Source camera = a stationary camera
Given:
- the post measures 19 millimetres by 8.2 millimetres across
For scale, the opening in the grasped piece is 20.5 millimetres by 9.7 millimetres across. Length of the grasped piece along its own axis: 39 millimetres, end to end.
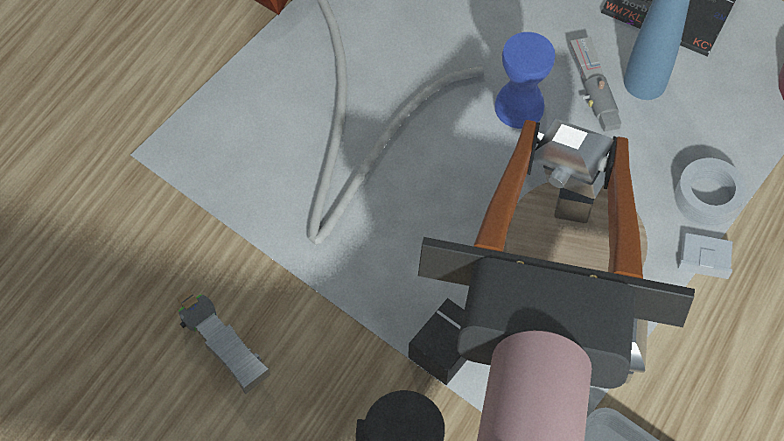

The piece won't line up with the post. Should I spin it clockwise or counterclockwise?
Spin it 19° counterclockwise.
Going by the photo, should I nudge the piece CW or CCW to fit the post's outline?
Nudge it 19° CCW.
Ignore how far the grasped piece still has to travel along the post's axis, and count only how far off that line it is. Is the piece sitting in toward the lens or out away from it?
out
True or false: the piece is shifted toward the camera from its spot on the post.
False
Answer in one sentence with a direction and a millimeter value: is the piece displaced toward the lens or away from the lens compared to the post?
It is displaced 3 mm away from the lens.
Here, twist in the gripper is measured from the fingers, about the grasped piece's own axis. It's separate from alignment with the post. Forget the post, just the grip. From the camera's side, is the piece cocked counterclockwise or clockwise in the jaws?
clockwise
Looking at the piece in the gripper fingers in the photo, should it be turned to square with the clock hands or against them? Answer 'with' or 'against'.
against
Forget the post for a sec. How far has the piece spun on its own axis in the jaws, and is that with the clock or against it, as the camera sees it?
19 degrees with the clock
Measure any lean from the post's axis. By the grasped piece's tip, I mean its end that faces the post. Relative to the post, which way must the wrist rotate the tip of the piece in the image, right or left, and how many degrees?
Left, 14 degrees
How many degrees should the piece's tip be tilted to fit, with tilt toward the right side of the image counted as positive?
-14°
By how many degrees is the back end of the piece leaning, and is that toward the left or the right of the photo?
14°, toward the left.
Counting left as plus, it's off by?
2 mm
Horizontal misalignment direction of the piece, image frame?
left
